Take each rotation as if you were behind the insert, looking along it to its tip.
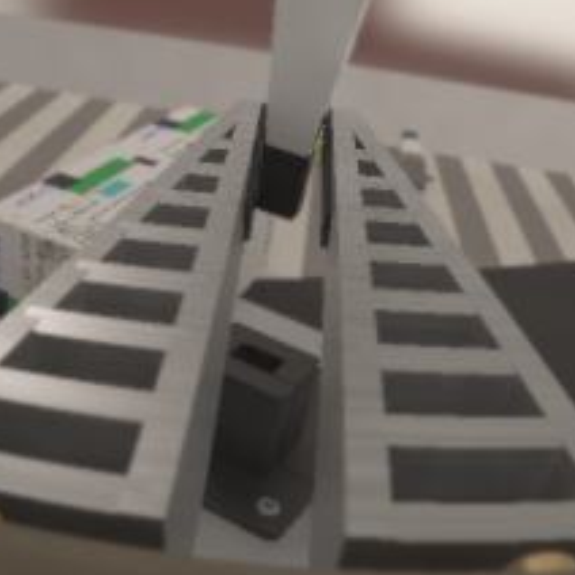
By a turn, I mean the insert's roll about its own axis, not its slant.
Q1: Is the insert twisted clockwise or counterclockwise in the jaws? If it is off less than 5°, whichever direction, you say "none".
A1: Clockwise
